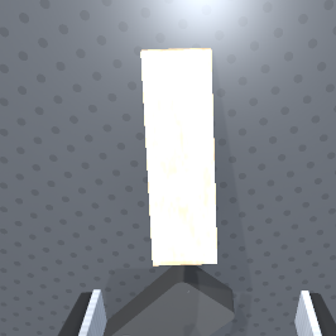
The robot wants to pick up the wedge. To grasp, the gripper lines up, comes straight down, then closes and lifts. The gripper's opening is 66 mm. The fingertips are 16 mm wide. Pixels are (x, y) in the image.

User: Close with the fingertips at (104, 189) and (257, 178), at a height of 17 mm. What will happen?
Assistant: It's held firmly, and lifts cleanly.
